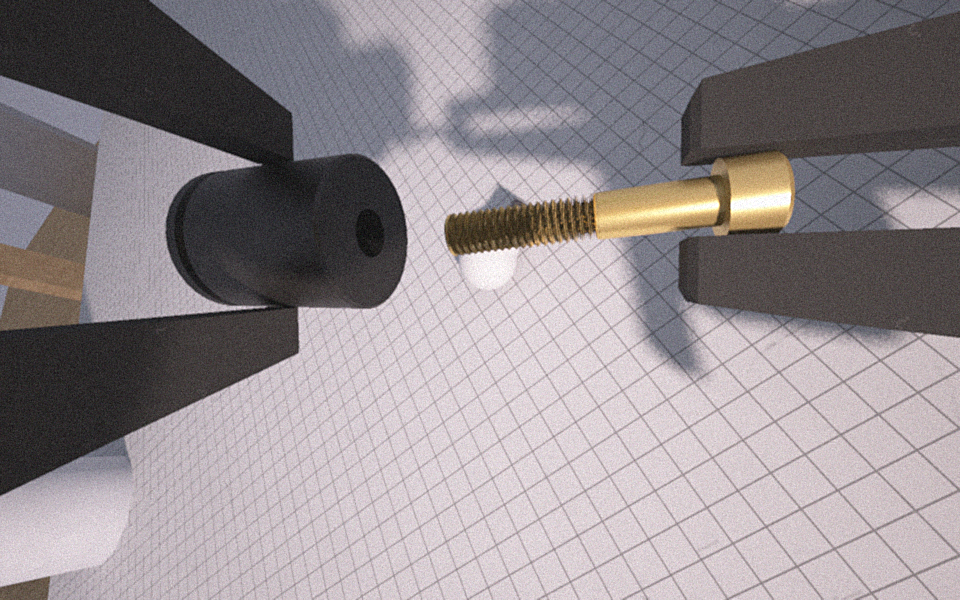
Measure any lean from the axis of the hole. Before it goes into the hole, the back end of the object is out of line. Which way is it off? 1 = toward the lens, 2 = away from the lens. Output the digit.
2

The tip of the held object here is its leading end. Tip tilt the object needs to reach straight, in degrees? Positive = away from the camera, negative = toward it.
+3.0°

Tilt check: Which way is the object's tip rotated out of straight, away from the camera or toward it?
The tip is rotated 3.0° toward the camera.

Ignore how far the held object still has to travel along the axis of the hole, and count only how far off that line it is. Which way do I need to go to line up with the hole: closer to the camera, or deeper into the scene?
Deeper into the scene.

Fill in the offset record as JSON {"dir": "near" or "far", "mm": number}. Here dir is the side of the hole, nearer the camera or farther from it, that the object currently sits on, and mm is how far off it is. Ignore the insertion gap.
{"dir": "near", "mm": 1.0}

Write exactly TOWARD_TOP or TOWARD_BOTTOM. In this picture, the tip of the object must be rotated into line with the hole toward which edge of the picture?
TOWARD_TOP

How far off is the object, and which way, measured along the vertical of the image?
0.7 mm toward the bottom
